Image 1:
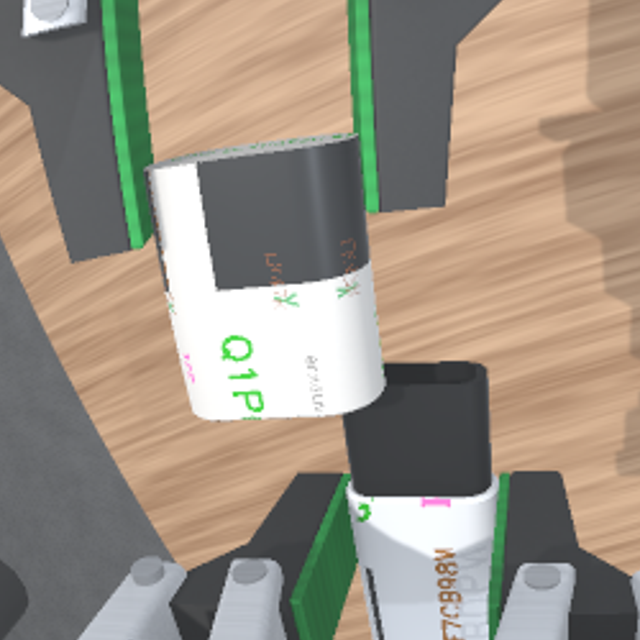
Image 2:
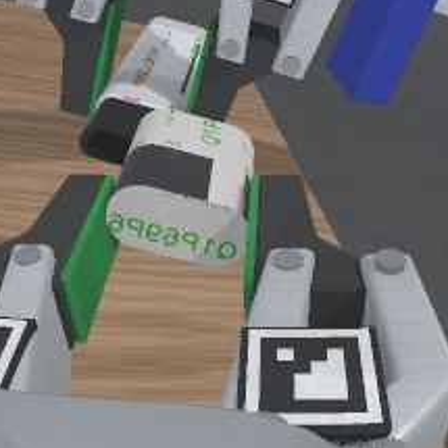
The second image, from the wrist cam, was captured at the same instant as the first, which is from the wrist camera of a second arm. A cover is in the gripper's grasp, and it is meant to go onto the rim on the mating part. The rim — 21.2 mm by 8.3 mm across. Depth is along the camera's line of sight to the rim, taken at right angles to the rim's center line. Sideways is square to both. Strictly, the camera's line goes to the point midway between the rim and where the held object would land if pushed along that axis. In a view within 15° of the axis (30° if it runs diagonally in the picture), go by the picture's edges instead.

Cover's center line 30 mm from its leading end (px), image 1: (250, 173)
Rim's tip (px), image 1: (411, 373)
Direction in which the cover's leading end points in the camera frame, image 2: [-0.02, -0.50, 0.87]

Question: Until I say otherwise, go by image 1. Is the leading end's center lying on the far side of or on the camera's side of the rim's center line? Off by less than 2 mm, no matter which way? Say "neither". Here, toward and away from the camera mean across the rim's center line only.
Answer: Camera's side
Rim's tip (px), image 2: (122, 150)

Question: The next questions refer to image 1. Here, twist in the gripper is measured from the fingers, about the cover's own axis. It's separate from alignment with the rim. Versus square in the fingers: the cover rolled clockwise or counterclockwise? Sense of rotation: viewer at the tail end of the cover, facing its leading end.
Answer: Clockwise
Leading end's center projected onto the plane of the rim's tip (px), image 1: (287, 398)
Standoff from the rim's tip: 0.5 mm

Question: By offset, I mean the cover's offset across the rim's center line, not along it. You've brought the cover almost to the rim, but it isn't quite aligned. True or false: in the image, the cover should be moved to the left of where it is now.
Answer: False

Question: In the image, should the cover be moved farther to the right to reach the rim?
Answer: Yes
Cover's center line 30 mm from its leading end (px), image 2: (180, 218)
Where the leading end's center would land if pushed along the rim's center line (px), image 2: (195, 143)
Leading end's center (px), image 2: (195, 143)

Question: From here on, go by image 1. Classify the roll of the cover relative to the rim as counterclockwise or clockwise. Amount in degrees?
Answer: 0°
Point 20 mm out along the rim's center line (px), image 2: (101, 196)

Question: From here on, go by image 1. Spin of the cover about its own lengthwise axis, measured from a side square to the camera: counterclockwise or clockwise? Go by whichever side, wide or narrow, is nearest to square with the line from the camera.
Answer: Clockwise
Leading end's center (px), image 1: (286, 395)

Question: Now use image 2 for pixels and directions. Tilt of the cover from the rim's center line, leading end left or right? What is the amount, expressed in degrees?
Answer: Left, 1°

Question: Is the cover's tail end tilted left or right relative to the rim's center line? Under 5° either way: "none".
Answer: none

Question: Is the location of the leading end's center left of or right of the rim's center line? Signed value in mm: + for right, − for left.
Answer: +15.3

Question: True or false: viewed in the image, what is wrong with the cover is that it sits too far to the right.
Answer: True
